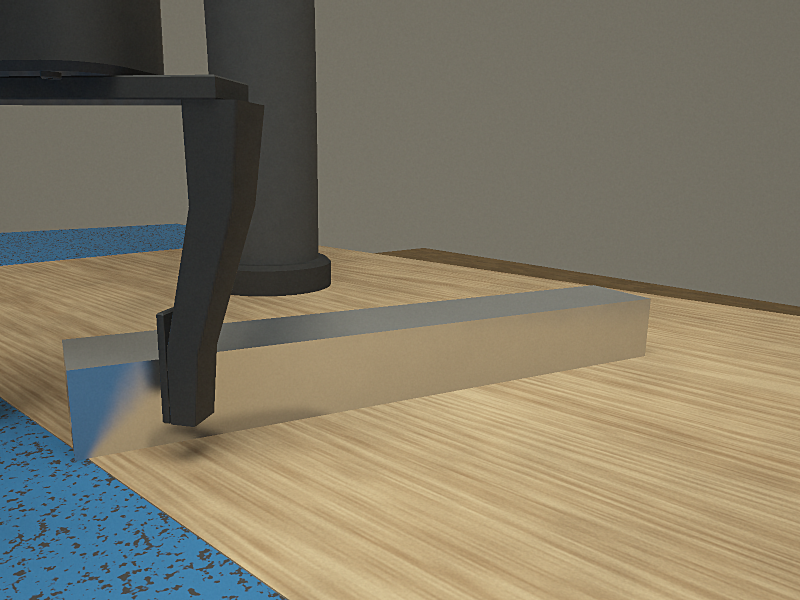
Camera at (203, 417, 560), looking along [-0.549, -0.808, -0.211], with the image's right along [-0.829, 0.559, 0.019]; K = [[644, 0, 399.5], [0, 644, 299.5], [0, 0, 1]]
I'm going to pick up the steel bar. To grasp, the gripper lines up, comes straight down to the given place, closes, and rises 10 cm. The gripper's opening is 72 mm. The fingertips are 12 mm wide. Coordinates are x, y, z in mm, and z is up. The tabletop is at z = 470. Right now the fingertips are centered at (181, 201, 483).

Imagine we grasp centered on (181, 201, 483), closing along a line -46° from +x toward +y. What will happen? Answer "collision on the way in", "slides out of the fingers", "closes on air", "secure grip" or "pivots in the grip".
slides out of the fingers
